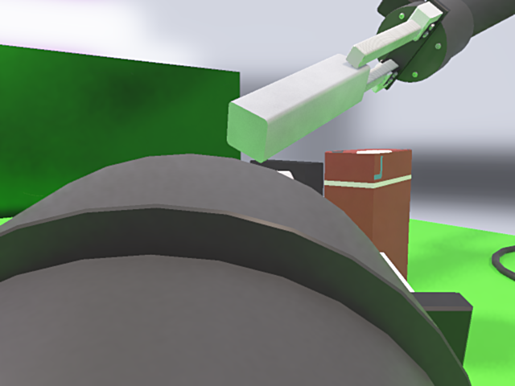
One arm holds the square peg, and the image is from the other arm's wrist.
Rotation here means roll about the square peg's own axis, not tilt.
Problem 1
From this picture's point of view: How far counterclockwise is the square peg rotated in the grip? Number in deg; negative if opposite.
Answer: 20

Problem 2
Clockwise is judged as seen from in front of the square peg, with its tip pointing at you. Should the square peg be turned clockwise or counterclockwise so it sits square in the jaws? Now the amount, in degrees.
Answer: Clockwise, 20 degrees
